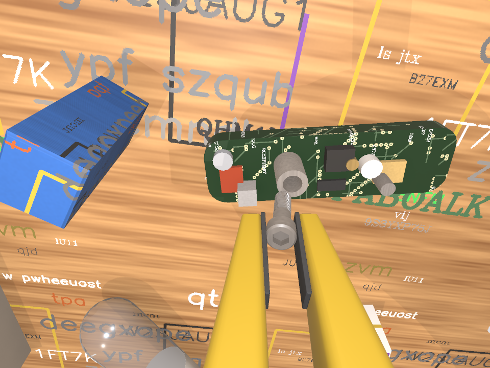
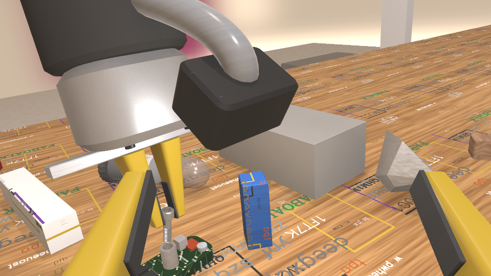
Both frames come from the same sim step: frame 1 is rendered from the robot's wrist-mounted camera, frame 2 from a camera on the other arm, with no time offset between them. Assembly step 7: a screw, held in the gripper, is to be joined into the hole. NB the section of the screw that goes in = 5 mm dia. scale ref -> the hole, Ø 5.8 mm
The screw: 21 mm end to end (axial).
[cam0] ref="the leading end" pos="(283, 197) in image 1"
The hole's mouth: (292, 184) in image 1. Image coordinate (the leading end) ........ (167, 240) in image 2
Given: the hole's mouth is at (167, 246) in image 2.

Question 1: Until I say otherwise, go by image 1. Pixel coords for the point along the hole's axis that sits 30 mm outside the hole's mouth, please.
(310, 255)
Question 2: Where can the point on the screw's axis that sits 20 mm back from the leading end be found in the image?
(280, 236)
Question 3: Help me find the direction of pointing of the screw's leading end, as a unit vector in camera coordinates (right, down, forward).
[0.13, -0.44, 0.89]
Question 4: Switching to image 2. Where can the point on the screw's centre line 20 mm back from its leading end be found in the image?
(167, 210)
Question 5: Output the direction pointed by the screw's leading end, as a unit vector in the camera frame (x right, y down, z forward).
[-0.07, 0.94, 0.32]
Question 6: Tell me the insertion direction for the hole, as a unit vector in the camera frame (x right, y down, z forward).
[0.08, 0.93, 0.35]
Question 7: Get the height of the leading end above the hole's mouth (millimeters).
0.5 mm
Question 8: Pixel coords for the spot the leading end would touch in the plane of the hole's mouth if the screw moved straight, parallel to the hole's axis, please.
(167, 241)
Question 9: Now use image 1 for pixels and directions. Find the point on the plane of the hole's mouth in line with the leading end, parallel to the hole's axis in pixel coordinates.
(282, 196)
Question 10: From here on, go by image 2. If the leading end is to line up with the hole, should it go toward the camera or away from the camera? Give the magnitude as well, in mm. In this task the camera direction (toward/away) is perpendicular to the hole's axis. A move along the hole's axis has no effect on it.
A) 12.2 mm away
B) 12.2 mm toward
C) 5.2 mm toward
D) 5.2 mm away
C
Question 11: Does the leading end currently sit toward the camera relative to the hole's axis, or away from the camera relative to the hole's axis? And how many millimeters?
away, 5.2 mm
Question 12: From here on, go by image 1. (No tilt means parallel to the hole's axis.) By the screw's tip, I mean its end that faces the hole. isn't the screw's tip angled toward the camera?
no
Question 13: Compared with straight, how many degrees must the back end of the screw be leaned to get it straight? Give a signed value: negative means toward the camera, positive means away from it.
+6°
